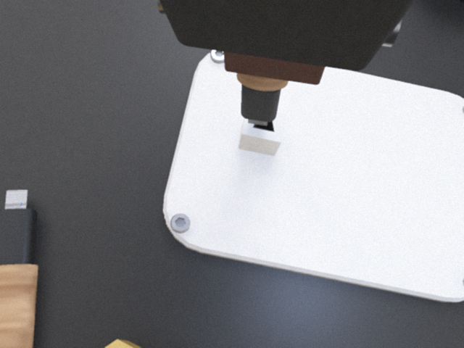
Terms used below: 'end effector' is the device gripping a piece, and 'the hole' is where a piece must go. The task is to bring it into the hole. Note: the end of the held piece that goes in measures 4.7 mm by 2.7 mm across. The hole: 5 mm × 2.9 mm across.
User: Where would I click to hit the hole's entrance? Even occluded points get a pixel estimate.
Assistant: (264, 123)
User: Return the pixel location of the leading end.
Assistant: (258, 119)
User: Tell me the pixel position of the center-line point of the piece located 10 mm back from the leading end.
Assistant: (260, 98)
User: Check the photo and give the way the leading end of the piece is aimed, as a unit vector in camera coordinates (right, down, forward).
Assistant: [0.00, 0.37, 0.93]
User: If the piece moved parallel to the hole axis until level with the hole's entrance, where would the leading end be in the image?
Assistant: (257, 122)
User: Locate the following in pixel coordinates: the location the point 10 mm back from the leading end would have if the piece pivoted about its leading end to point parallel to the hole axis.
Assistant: (265, 99)
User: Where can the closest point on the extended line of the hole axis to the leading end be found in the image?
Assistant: (265, 121)
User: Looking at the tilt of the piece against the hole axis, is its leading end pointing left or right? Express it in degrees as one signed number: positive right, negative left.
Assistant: 6
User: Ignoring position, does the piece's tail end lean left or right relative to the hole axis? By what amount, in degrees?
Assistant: 6° left
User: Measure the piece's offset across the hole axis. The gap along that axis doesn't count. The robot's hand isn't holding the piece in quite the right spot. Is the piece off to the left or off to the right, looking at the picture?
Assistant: It's off to the left.
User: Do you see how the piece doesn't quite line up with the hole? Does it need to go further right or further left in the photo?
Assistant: It needs to go further right.
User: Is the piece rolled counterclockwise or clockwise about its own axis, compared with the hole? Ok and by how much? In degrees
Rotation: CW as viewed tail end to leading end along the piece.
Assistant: 1° counterclockwise
